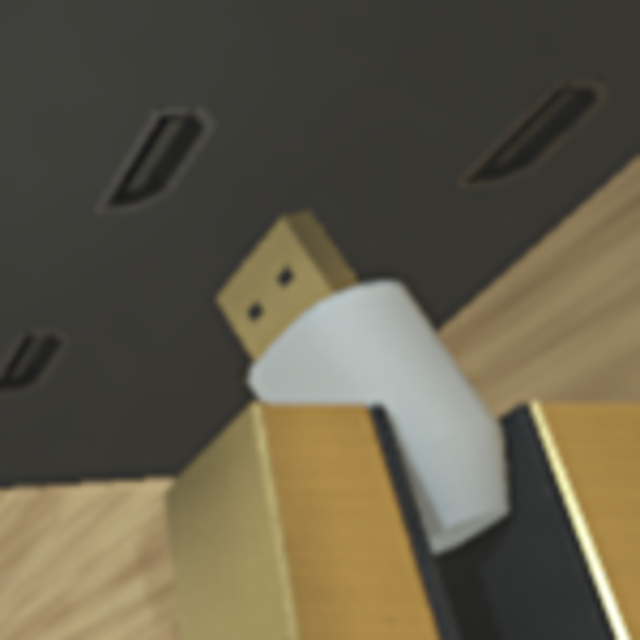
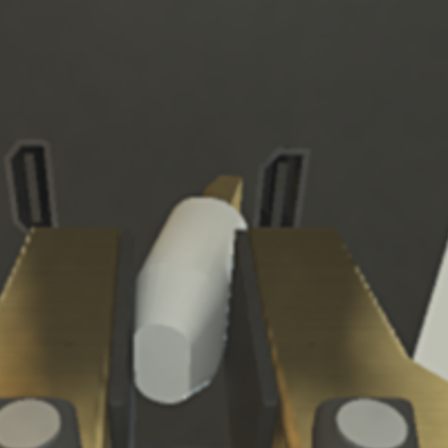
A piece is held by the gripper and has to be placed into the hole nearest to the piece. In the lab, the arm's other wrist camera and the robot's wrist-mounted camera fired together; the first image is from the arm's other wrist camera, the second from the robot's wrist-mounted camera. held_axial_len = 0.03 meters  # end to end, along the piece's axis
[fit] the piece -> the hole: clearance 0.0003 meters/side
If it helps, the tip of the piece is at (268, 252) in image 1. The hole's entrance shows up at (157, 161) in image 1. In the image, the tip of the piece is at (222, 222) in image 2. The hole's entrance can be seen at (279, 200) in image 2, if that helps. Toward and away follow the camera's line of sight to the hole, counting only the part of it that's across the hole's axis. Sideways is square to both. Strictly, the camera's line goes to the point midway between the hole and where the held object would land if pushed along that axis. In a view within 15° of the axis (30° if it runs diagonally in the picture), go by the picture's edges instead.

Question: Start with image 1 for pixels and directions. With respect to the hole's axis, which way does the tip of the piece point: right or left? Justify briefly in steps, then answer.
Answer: Tip at (268, 252)
20 mm back along its center line: (387, 435)
If it were straight, that would be at (342, 443)
The difference has a component of 45.9 px right
At about 13.2 px/mm, that's 45.9 / 13.2 = 3.5 mm
Its rear end leans asin(3.5 / 20) = 10° that way, so its tip points left
So: Left
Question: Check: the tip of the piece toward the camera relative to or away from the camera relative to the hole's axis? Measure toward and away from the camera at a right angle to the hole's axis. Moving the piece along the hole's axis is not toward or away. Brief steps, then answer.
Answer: Image 1: tip at (268, 252), hole at (157, 161)
Image 2: tip at (222, 222), hole at (279, 200)
Let g be the gap along the axis, d the offset away from image 1's camera, and s the offset to the right in image 1
s ≈ 6.1 mm
In image 1 it looks 11.6 mm out along the axis: 0.86 g + 0.52 d - 0.01 s = 11.6
In image 2 it looks 1.7 mm out along the axis: 0.48 g - 0.82 d + 0.3 s = 1.7
Solving: g = 9.9 mm, d = 6.0 mm
So: Away
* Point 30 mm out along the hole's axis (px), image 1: (256, 440)
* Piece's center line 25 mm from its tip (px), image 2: (173, 336)
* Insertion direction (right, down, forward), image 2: [0.08, -0.63, 0.77]
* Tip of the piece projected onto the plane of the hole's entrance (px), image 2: (222, 187)
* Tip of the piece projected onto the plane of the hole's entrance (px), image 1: (235, 167)
